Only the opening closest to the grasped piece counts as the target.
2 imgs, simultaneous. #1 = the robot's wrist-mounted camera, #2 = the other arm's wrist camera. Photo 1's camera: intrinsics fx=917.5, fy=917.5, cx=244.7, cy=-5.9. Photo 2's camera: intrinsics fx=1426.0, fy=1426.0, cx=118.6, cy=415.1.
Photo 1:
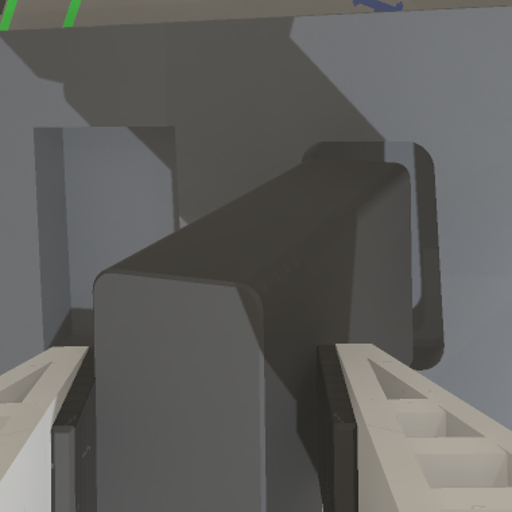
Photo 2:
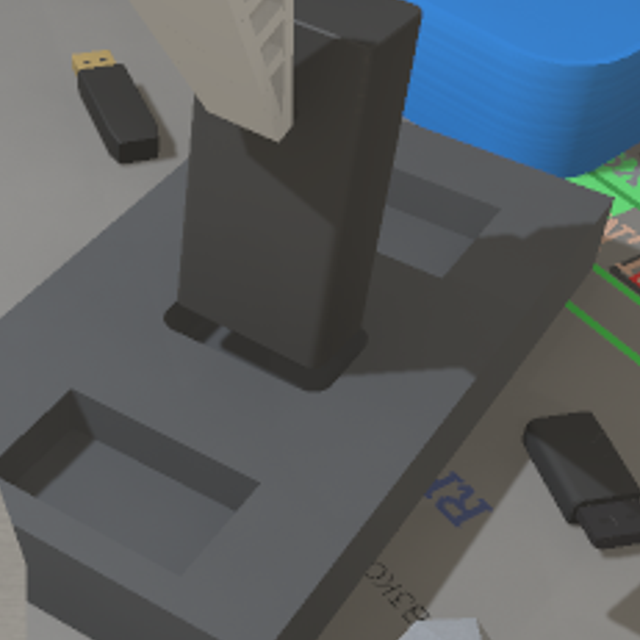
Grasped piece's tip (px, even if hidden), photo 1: (356, 261)
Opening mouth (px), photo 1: (370, 253)
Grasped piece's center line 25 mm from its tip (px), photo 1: (316, 302)
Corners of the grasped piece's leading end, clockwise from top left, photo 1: (303, 159), (408, 165), (411, 367), (306, 352)
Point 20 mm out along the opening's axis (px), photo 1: (346, 285)
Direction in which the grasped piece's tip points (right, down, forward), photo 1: [0.38, 0.00, 0.93]
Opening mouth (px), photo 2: (265, 327)
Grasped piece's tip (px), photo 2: (268, 313)
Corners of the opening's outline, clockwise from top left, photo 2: (154, 321), (215, 263), (377, 333), (320, 398)
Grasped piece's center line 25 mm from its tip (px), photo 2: (281, 222)
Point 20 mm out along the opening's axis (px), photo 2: (273, 257)
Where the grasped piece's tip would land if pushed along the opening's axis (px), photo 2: (267, 320)
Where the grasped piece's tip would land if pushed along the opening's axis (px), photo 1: (358, 258)
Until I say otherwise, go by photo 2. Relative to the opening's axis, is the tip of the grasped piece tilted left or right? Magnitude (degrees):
1° left
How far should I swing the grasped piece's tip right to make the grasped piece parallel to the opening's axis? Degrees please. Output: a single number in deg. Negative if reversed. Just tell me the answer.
+1
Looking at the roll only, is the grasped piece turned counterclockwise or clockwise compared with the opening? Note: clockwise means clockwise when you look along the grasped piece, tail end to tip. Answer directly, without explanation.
Clockwise
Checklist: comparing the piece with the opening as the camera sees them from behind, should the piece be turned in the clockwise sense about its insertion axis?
No
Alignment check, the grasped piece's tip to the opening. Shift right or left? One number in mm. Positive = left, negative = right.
+0.3
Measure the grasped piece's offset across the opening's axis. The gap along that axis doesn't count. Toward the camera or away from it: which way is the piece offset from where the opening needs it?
Away
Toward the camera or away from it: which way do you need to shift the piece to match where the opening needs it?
Toward
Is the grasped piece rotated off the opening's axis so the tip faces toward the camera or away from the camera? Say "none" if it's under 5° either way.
none
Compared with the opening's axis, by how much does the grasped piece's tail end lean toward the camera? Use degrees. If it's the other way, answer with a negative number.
-2
